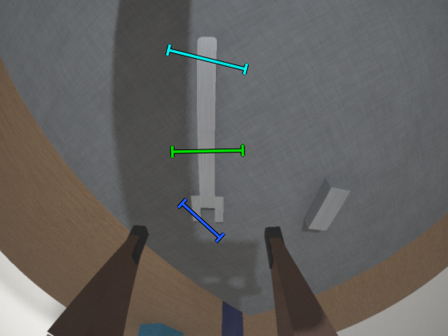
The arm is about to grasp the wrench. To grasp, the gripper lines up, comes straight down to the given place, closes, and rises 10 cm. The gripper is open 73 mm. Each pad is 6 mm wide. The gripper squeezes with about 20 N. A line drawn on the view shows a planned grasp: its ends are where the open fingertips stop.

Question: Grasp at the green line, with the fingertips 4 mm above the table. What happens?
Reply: It's held firmly, and lifts cleanly.
